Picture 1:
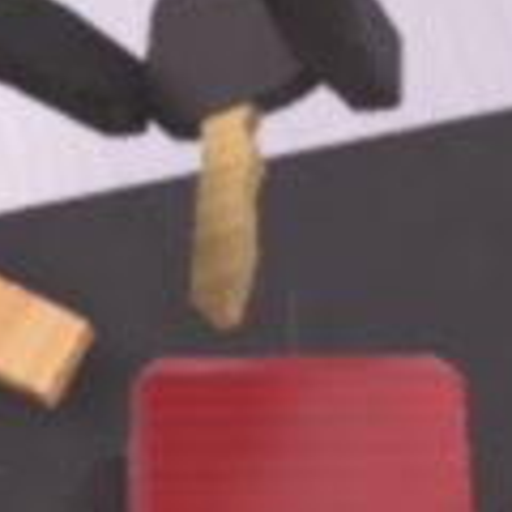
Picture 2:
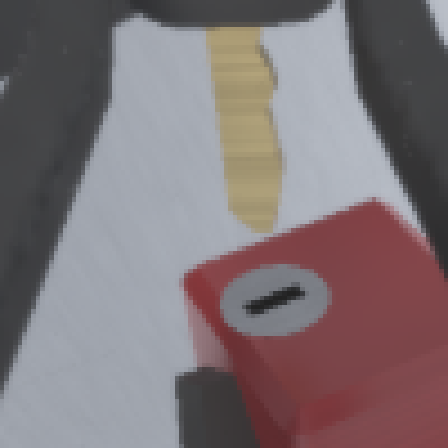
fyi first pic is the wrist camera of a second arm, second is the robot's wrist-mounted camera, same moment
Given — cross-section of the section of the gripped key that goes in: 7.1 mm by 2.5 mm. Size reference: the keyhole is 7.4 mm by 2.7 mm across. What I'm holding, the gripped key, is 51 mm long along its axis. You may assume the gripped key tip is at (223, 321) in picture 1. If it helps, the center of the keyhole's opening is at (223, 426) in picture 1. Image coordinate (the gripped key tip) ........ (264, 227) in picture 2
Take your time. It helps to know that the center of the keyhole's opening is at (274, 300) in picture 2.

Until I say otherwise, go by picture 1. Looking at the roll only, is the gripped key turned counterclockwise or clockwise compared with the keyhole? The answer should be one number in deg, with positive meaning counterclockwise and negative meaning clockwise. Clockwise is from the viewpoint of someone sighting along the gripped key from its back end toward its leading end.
-34
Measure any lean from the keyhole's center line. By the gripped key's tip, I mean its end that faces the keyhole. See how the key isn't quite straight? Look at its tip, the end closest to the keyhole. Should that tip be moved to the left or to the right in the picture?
Right
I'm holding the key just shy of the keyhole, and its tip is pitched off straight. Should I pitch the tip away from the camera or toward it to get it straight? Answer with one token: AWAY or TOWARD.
AWAY
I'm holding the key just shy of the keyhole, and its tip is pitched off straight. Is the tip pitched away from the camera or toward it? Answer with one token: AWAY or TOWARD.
TOWARD
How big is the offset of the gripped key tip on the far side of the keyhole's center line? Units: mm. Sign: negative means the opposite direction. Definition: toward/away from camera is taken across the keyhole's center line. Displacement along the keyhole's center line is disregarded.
0.0
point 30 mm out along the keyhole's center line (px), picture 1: (222, 163)
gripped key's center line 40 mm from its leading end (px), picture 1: (241, 21)
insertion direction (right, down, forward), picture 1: [0.02, 0.92, -0.39]
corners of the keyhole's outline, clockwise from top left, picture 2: (242, 304), (297, 283), (307, 295), (251, 317)
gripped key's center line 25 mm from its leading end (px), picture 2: (239, 32)
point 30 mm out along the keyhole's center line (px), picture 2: (246, 97)
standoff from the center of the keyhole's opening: 11.5 mm
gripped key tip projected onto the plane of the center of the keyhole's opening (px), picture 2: (274, 300)
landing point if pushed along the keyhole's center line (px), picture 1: (223, 426)
